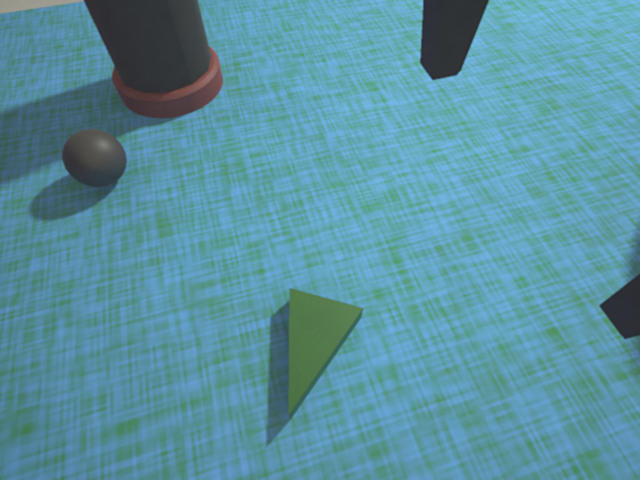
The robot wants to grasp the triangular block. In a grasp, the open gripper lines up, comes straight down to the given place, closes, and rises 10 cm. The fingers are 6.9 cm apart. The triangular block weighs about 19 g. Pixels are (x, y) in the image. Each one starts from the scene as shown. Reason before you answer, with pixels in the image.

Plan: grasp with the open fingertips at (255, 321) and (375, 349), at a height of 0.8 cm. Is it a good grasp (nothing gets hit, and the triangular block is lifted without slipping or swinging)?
Way in: clear.
The fingers overlap it by 0.7 cm from their tips.
Width at the pads: 3.2 cm
Once gripped, the pads press on it about 20° from head-on.
Weight: about 19 g
Center of mass: (314, 337), 0.1 cm horizontally from the middle of where it's gripped
The pads can hold that.
Answer: Yes.

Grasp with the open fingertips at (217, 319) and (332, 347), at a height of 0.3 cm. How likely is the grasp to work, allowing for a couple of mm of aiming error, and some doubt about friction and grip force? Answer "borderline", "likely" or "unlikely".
Way in: a finger hits the triangular block at (335, 348).
Answer: unlikely

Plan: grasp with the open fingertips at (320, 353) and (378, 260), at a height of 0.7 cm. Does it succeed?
Way in: a finger hits the triangular block at (309, 354).
Answer: No.
